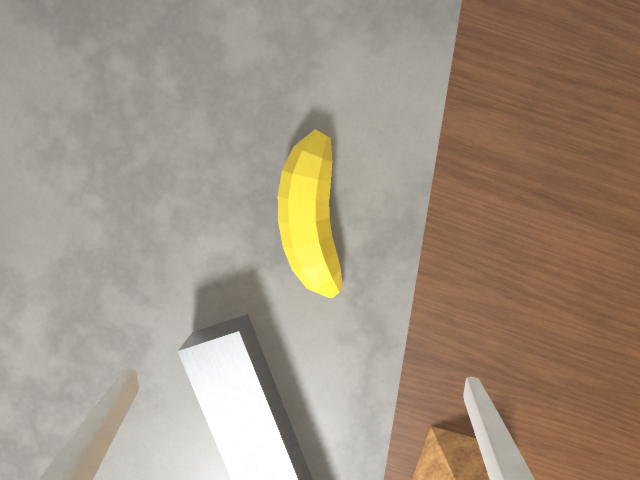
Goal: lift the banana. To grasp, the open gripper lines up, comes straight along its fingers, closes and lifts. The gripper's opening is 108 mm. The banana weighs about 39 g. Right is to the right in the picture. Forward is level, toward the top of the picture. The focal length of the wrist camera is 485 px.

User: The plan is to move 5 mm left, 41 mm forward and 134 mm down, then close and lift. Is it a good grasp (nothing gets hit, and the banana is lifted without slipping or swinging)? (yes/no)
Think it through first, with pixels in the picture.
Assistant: Open fingertips: [214, 207] and [398, 210]
Their height above the table: 4 mm
Way in: clear.
The fingers overlap it by 23 mm from their tips.
Width at the pads: 29 mm
Once gripped, the pads press on it about 5° from head-on.
Weight: about 39 g
Center of mass: [309, 219]
The pads can hold that.
Answer: yes
